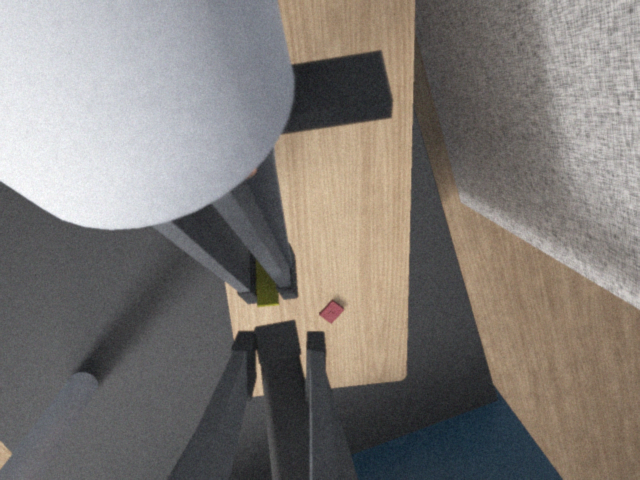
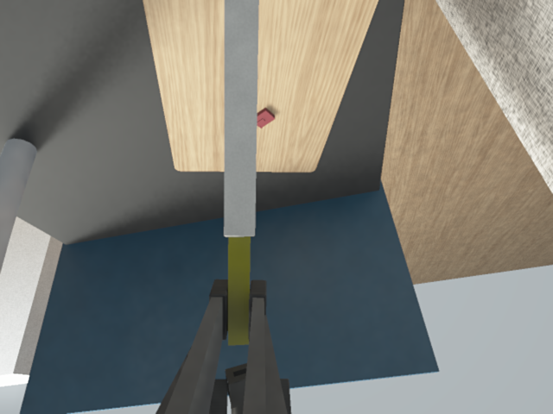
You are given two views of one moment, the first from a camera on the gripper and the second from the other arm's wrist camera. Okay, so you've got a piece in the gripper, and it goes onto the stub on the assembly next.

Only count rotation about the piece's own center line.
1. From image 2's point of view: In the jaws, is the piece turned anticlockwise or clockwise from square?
anticlockwise
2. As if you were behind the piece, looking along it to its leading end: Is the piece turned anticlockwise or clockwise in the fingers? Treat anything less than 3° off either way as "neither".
clockwise
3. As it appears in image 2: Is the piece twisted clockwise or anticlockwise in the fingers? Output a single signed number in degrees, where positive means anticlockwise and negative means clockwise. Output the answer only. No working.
+9
